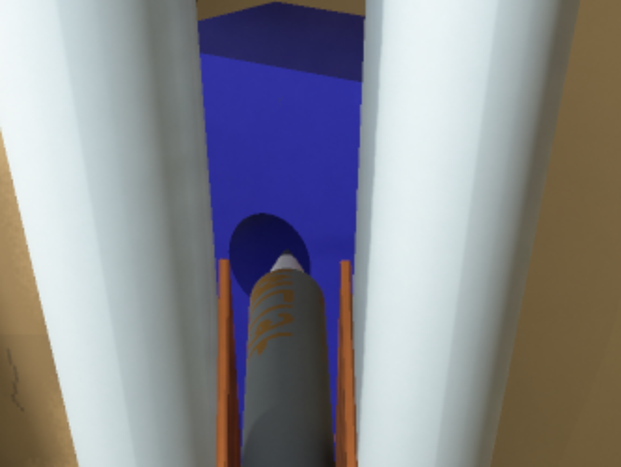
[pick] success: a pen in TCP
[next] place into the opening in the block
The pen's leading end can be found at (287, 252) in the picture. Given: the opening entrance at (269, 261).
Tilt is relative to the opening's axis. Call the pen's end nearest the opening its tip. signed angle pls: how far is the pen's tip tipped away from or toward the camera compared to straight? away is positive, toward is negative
+26°
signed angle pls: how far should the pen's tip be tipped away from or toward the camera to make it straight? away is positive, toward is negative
-26°
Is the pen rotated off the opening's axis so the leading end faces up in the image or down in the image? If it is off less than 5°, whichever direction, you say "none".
up
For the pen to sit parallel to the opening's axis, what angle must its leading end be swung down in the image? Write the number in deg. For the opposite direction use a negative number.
16
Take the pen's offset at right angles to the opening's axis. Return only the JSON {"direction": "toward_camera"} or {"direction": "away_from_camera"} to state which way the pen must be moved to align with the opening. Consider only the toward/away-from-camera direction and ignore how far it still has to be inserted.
{"direction": "away_from_camera"}
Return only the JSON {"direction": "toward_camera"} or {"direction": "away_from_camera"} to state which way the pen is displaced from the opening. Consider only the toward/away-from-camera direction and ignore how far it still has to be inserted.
{"direction": "toward_camera"}
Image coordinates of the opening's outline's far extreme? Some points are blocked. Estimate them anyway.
(235, 278)
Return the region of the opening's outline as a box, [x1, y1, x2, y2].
[229, 213, 310, 307]
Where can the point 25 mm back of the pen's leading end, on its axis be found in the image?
(287, 331)
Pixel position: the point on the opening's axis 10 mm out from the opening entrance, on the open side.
(223, 284)
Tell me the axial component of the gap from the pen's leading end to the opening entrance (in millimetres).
1.6
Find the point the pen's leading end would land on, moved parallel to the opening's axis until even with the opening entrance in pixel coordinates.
(294, 249)
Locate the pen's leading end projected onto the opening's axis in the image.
(262, 264)
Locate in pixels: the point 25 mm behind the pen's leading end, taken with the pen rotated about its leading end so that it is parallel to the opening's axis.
(164, 314)
